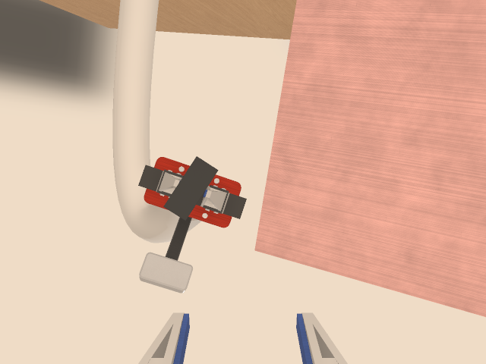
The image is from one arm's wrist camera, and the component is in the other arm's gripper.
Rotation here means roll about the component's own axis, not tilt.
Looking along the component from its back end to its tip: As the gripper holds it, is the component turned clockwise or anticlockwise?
Anticlockwise
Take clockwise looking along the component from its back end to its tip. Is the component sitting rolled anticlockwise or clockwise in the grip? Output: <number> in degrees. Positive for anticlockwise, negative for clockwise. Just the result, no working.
14
